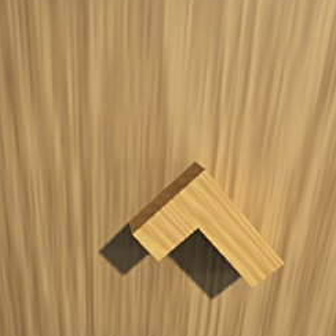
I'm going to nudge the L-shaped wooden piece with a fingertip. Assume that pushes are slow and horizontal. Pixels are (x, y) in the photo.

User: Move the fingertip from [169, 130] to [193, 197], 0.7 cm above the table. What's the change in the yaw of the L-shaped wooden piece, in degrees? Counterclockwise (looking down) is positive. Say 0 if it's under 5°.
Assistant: 0
